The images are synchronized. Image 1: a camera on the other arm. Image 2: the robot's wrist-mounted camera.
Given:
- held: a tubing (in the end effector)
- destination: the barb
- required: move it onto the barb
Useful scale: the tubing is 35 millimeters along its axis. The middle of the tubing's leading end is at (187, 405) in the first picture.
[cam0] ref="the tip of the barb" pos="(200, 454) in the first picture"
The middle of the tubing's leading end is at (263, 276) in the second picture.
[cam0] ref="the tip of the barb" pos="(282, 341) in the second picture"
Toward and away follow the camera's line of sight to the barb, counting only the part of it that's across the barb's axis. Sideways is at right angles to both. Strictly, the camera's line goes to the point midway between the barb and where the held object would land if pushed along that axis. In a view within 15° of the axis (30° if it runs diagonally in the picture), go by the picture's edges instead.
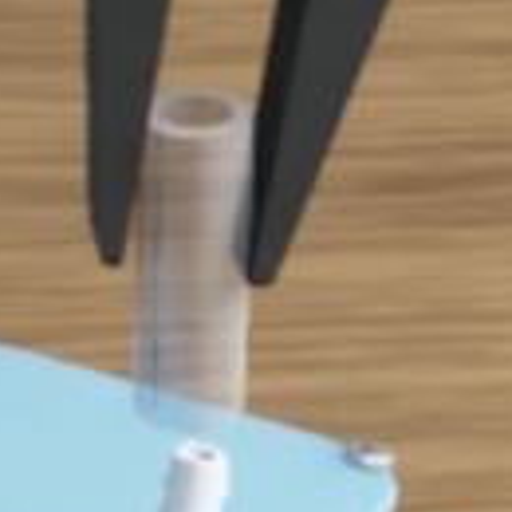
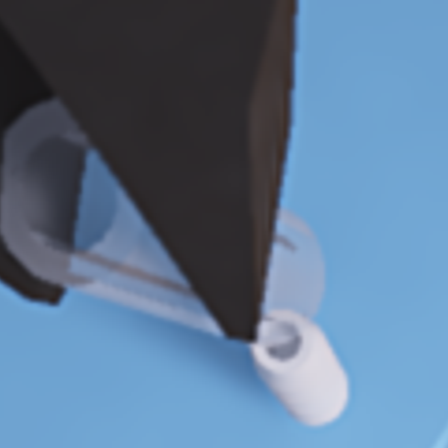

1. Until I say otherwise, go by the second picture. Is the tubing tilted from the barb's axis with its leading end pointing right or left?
right
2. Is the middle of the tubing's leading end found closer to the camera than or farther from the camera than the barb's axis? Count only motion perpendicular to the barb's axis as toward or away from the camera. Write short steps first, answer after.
The second picture: leading end at (263, 276), barb at (282, 341)
The first picture: leading end at (187, 405), barb at (200, 454)
Let g be the gap along the axis, d the offset away from the second picture's camera, and s the offset to the right in the second picture
s ≈ 1.6 mm
In the second picture it looks 5.2 mm out along the axis: 0.3 g + 0.95 d - 0.02 s = 5.2
In the first picture it looks 4.8 mm out along the axis: 0.93 g + 0.22 d + 0.29 s = 4.8
Solving: g = 3.6 mm, d = 4.4 mm
=> farther
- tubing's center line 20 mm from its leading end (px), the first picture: (192, 241)
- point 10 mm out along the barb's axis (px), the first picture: (218, 367)
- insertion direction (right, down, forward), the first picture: [-0.16, 0.91, 0.39]
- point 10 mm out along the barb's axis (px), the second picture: (261, 308)
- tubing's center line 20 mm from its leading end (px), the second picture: (163, 233)
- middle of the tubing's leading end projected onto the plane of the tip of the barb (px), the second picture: (271, 288)
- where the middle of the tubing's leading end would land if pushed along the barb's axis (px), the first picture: (181, 436)
